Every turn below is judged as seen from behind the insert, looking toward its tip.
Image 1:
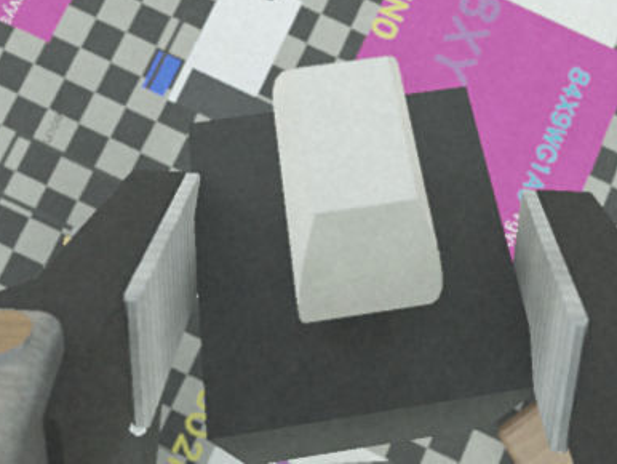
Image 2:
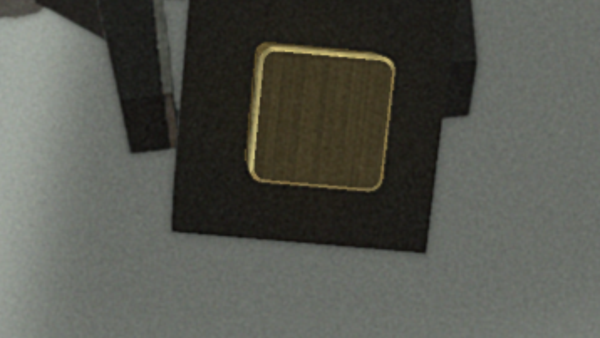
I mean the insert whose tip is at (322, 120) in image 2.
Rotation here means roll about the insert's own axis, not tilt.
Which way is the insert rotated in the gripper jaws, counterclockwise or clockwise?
counterclockwise
